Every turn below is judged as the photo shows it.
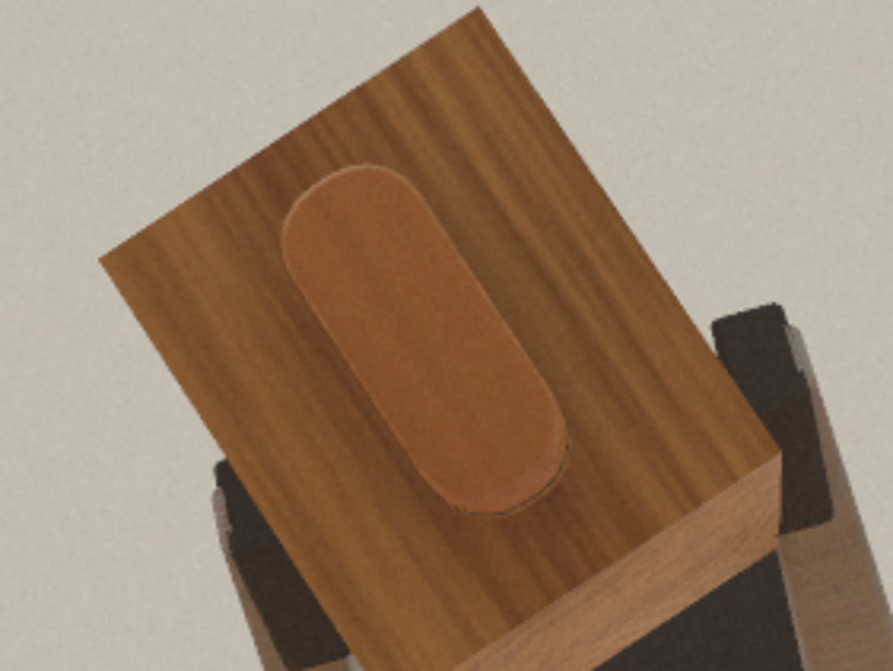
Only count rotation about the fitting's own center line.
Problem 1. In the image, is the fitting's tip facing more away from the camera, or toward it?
Toward
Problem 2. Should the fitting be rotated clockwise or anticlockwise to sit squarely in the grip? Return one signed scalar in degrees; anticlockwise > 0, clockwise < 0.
-18
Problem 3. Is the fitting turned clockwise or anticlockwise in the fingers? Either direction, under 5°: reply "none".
Anticlockwise
